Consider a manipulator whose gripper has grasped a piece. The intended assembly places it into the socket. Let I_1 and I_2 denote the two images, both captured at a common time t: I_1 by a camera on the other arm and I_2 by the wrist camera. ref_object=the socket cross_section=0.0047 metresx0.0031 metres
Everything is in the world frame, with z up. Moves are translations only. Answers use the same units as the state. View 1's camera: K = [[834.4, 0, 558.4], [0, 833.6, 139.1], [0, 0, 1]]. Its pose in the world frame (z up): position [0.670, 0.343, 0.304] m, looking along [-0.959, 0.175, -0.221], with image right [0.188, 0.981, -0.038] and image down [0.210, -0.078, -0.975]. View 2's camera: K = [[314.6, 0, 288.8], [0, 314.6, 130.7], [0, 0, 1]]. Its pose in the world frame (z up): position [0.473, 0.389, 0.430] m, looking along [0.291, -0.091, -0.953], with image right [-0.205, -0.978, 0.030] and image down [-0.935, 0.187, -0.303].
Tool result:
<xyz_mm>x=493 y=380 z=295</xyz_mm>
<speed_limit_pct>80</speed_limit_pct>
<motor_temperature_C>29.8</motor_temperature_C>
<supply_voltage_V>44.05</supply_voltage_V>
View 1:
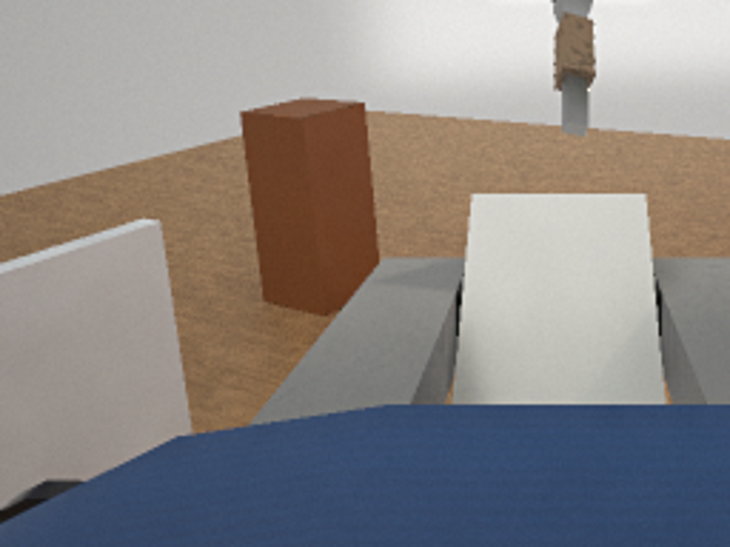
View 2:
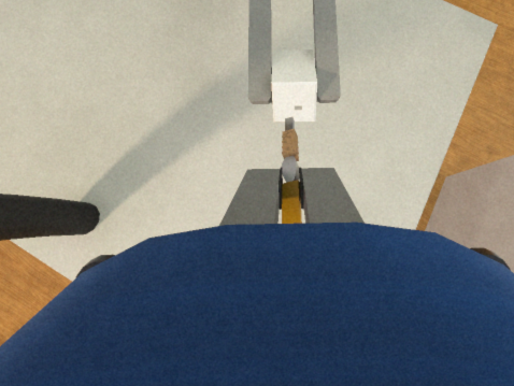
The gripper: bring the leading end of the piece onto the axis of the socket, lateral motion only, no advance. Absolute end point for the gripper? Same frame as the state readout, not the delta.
x=488 y=376 z=289

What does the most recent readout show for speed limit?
80%
